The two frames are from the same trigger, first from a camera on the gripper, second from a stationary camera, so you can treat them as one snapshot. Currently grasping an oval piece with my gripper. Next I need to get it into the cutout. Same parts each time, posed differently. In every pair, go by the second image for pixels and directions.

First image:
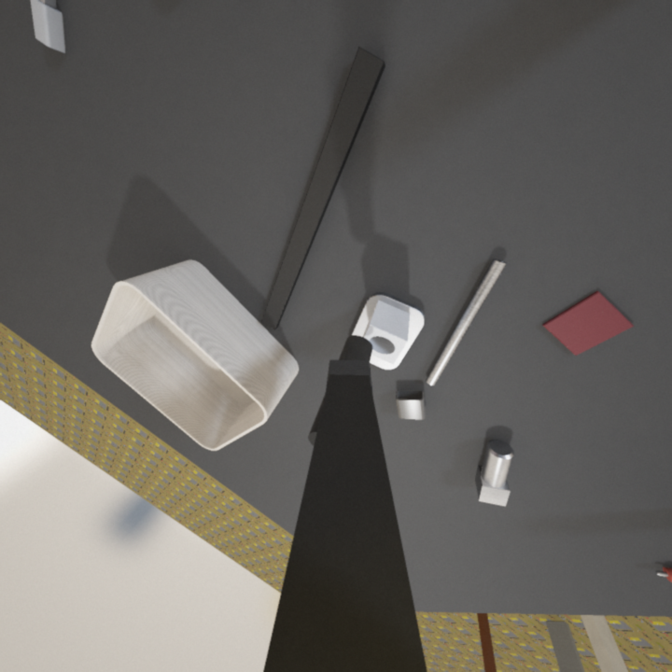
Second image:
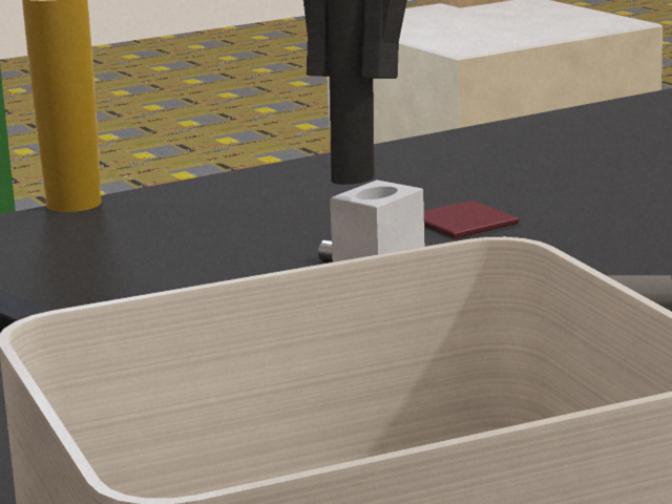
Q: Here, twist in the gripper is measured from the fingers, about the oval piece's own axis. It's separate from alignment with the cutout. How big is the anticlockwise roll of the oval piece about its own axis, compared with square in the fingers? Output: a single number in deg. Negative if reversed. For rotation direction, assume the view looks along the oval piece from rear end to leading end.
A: -21
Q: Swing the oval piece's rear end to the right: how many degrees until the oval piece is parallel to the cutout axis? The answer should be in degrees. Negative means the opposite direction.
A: -1
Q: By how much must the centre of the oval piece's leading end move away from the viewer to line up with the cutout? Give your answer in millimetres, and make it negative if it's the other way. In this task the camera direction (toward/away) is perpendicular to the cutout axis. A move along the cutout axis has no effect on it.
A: 11.2
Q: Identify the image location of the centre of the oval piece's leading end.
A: [352, 178]
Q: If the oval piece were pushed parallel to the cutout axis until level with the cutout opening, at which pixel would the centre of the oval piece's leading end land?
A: [353, 202]
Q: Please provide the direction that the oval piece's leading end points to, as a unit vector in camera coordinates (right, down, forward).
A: [0.02, 0.96, 0.29]

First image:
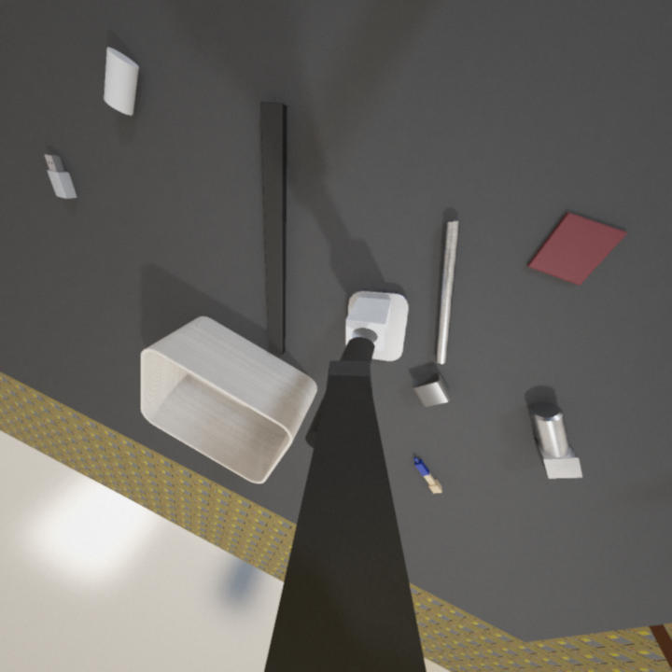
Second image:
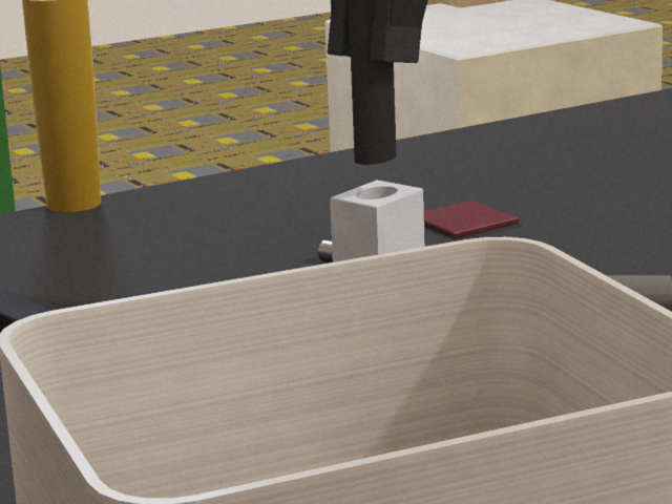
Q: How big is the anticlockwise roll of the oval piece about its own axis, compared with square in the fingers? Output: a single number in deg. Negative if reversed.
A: 0
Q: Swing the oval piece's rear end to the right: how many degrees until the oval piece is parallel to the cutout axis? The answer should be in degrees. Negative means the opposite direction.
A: 0
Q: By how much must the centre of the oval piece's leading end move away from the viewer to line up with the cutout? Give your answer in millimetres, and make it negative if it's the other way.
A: 0.0
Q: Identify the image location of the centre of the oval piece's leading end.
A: [375, 158]
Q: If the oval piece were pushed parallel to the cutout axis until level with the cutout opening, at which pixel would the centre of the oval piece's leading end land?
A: [376, 192]
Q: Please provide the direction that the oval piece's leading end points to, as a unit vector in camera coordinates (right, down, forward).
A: [0.04, 0.95, 0.31]

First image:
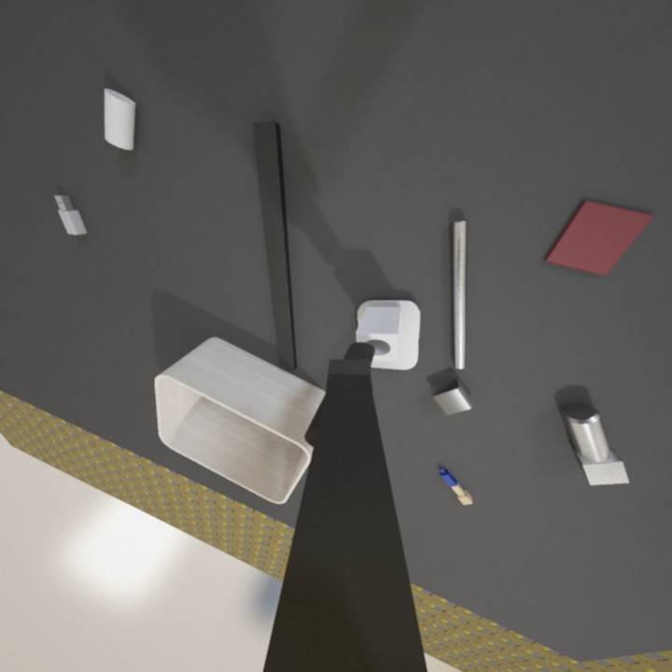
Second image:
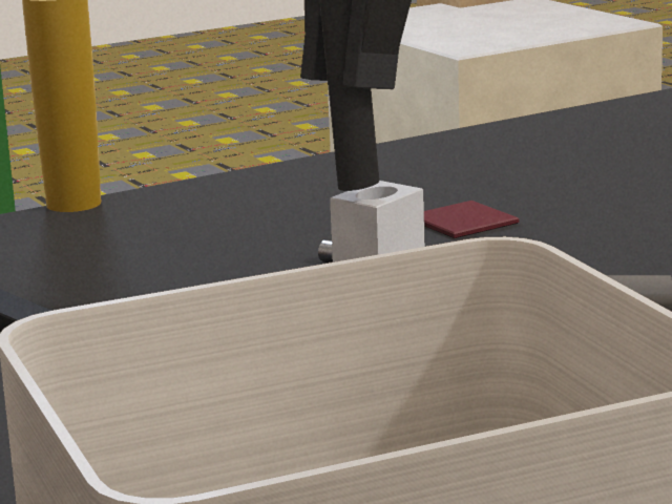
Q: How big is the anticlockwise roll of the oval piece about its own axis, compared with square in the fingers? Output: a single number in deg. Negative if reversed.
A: 9
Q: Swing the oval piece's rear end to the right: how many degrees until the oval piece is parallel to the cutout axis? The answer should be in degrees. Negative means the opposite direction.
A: 3
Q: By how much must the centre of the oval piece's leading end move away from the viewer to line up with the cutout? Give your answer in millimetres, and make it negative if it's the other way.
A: 6.7
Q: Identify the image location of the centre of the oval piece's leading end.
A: [358, 184]
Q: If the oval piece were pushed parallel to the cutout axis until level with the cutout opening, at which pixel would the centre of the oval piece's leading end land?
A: [359, 198]
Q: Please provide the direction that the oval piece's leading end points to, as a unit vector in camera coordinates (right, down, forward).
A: [0.10, 0.96, 0.27]
